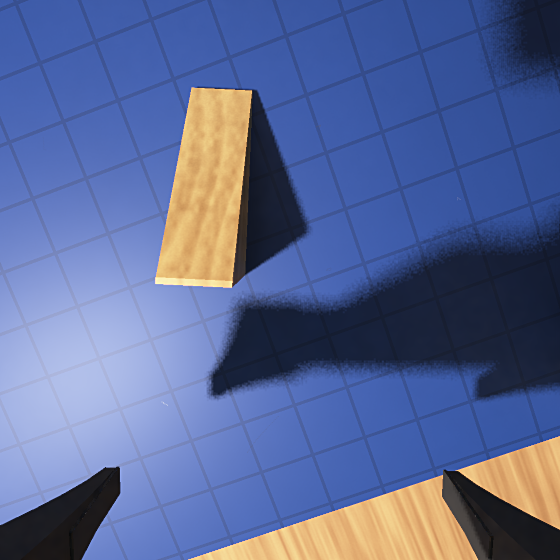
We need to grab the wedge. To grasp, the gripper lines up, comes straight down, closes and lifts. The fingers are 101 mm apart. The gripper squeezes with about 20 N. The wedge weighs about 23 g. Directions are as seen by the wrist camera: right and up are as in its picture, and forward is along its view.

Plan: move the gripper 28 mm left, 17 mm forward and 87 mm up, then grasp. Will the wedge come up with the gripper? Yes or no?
Yes
